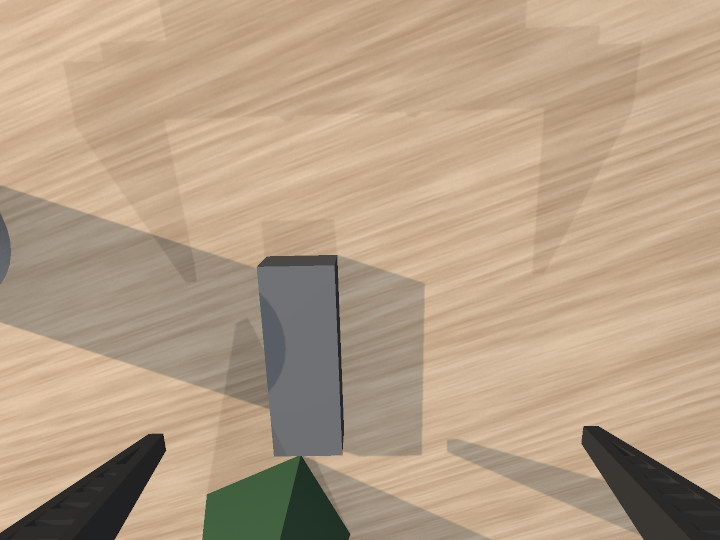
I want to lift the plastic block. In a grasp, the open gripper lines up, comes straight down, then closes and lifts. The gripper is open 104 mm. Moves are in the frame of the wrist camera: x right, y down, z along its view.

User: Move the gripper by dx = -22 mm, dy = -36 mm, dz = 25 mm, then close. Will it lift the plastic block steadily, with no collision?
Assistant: Yes.
